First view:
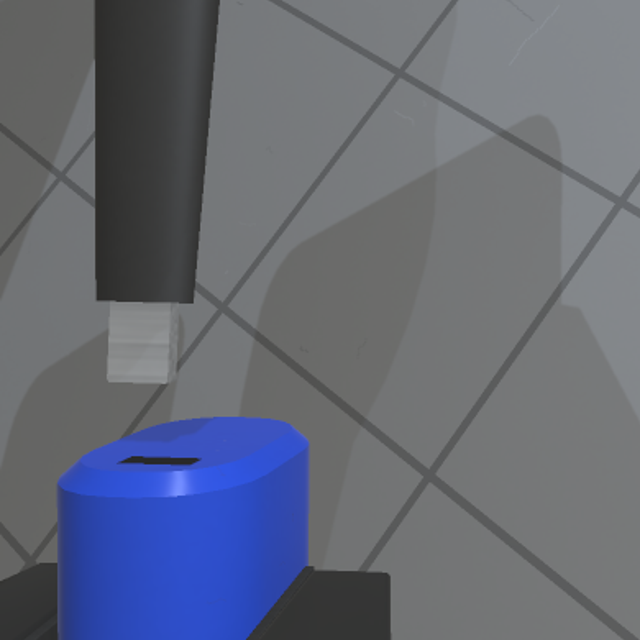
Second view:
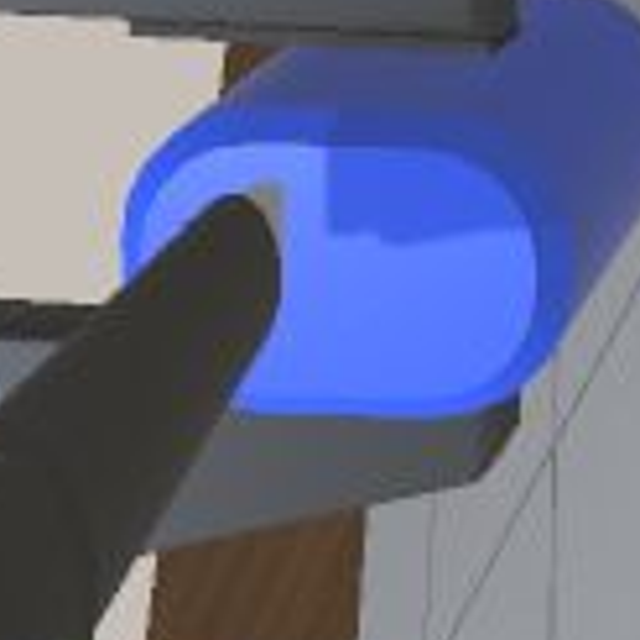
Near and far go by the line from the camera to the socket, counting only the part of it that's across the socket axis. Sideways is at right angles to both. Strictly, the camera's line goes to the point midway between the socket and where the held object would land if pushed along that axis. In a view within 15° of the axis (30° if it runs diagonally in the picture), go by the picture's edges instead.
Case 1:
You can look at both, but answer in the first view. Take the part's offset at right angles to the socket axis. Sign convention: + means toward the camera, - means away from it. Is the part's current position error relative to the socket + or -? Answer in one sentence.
The error is -.
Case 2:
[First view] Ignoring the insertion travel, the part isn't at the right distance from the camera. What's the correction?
Bring it closer to the camera.
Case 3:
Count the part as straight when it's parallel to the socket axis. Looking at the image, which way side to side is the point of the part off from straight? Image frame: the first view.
Left
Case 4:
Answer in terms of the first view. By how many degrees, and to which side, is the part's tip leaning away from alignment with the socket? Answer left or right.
2 degrees, left
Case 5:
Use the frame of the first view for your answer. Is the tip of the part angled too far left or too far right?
Too far left
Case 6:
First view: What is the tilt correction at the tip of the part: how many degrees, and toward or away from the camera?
4° away from the camera
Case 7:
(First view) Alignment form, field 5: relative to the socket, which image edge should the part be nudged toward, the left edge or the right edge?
Right edge
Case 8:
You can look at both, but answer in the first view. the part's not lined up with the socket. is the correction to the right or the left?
to the right
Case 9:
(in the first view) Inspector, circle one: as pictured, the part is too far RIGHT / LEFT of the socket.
Left
